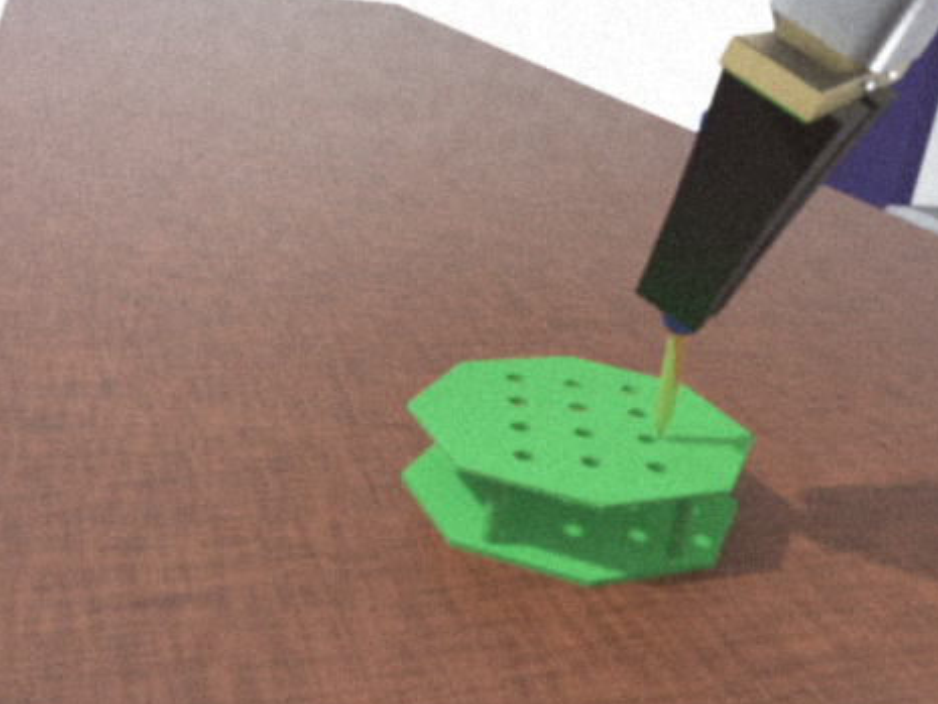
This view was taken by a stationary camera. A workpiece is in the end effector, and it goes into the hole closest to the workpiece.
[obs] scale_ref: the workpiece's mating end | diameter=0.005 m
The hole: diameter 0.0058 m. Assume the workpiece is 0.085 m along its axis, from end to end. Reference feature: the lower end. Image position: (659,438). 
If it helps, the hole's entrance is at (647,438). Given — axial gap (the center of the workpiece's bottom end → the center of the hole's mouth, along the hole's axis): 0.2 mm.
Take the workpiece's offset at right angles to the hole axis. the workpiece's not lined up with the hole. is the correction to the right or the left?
to the left
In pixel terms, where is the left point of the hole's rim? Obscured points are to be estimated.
(636,436)
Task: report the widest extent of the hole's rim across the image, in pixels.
22 px
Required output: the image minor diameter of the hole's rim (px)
9 px
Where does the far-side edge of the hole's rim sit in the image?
(648,434)
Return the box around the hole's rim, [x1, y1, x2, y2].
[636, 434, 658, 443]
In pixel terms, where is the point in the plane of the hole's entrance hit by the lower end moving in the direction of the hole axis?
(658,439)
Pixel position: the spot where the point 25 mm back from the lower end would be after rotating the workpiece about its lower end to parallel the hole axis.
(676,350)
